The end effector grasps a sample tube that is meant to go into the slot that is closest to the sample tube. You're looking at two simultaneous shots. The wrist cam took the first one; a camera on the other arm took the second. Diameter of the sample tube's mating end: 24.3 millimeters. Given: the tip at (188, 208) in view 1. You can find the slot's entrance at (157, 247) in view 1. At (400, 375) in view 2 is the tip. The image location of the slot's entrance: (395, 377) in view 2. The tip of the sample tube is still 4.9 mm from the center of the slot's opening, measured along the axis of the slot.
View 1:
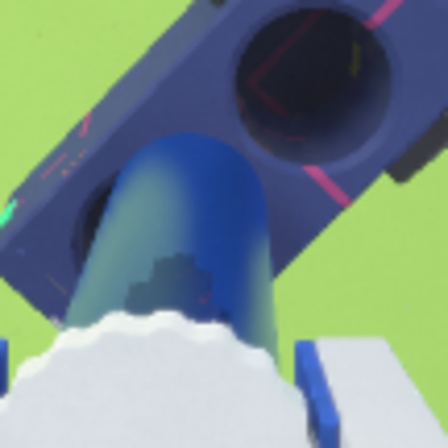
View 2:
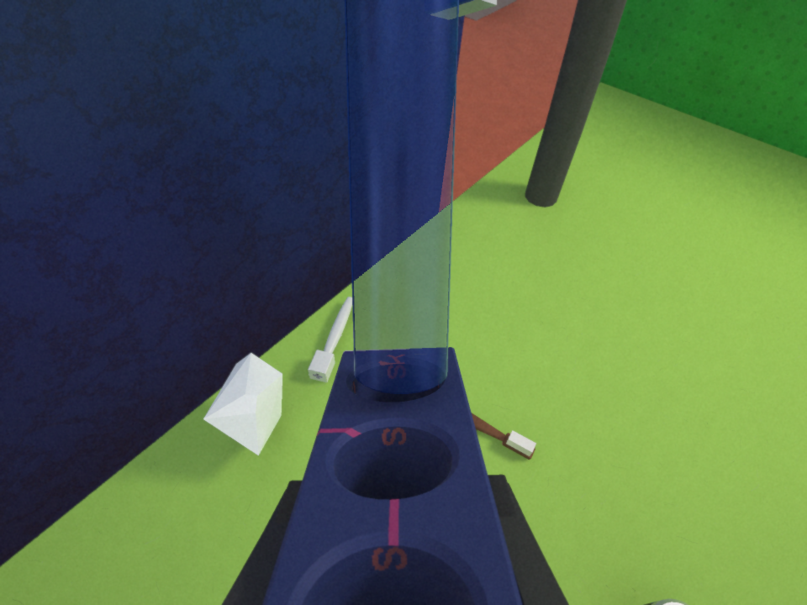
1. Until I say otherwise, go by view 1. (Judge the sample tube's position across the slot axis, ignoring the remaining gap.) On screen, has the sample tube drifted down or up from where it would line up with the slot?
Up
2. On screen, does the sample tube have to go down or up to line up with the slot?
Down
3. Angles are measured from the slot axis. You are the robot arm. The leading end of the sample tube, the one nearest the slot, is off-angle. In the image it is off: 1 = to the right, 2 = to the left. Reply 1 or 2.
1
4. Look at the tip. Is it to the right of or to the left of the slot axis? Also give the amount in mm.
4.8 mm right
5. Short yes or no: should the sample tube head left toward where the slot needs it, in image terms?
Yes
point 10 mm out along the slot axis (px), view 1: (158, 262)
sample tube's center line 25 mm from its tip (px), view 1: (183, 247)
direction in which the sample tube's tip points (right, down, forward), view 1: [0.06, -0.28, 0.96]
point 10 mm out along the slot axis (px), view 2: (394, 344)
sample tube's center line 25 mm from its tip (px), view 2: (401, 282)
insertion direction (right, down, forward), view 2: [0.03, 0.96, 0.29]
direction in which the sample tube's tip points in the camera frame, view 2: [0.00, 0.97, 0.26]
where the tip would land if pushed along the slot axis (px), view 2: (401, 391)
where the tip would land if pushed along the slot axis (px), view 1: (187, 202)
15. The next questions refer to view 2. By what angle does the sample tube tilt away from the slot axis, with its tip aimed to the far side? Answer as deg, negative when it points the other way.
-1.9
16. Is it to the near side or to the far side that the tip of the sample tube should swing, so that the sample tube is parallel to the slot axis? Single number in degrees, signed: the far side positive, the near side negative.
1.9
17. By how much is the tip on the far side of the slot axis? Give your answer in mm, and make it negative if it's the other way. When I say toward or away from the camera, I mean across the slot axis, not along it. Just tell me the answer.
-8.7
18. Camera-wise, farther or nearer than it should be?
Nearer
